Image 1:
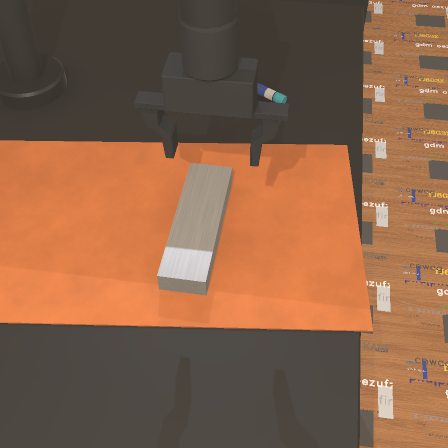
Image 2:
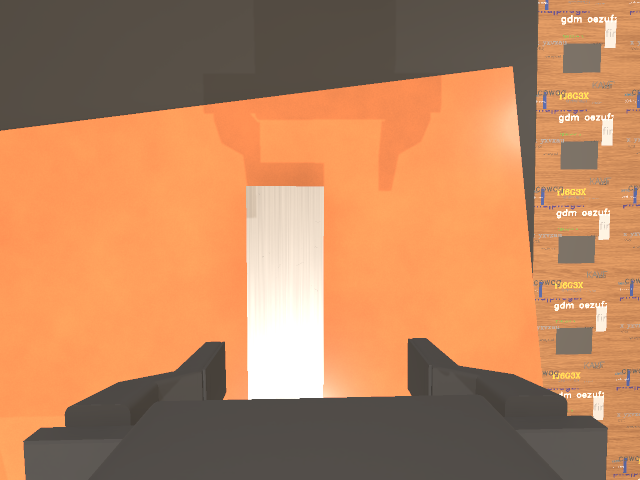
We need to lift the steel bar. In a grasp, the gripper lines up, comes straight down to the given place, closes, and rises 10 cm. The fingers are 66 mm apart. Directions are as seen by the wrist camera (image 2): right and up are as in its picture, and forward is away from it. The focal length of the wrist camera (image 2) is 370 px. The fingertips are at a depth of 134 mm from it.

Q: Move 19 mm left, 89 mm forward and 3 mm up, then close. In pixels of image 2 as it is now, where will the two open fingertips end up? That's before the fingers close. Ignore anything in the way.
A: [231, 311] and [340, 309]

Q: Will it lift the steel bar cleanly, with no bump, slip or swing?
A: Yes
